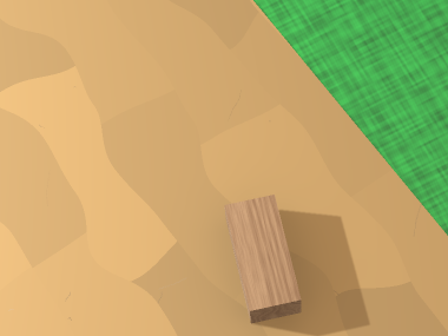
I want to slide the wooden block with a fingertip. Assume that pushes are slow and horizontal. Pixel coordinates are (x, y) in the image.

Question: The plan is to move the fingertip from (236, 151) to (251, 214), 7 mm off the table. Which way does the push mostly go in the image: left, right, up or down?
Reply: down

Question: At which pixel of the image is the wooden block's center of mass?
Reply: (262, 258)

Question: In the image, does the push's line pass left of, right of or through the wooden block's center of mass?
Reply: Through it

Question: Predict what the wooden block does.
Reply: It slides along with almost no turn.
